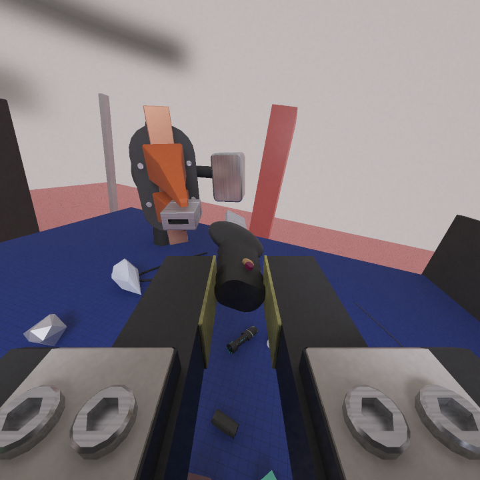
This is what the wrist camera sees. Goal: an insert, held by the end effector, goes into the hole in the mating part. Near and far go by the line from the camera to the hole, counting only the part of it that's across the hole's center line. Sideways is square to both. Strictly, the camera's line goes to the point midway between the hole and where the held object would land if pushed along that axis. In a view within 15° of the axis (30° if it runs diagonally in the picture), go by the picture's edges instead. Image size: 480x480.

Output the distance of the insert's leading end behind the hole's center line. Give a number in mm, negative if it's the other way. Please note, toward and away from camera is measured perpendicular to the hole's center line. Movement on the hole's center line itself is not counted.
-14.1
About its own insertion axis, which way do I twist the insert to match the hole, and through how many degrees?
Counterclockwise, through 29 degrees.
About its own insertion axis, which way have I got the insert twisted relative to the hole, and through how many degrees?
Clockwise, through 29 degrees.
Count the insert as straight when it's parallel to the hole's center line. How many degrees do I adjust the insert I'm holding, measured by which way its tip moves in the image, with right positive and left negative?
2°
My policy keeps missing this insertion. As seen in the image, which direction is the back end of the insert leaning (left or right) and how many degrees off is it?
Right, 2 degrees
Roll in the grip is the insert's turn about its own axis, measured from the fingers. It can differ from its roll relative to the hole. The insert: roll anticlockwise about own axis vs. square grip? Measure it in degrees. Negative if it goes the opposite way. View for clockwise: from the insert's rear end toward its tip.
-29
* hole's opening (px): [178, 221]
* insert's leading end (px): [235, 215]
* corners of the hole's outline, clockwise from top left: [167, 219], [188, 219], [188, 224], [168, 224]
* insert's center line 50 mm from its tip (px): [239, 281]
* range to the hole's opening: 11.2 cm
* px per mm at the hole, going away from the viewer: 1.7
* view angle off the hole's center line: 28°
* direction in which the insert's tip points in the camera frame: [-0.05, -0.50, 0.87]
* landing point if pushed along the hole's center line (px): [235, 214]
